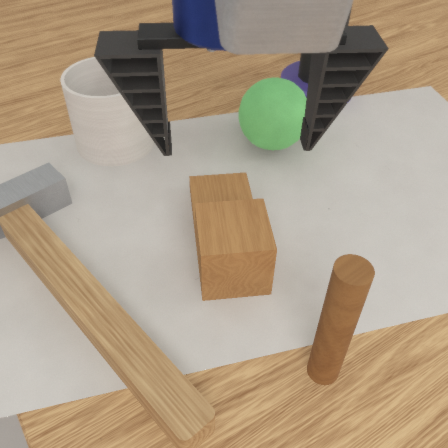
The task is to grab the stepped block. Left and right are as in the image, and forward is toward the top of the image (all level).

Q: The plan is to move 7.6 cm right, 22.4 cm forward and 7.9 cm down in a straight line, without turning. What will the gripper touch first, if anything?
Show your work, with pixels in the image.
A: Path of the gripper's tip: (237, 147) to (301, 82)
Height above the table: 12.8 cm to 4.9 cm
After 20.4 cm, a finger hits the ball at (251, 90).
Answer: The ball
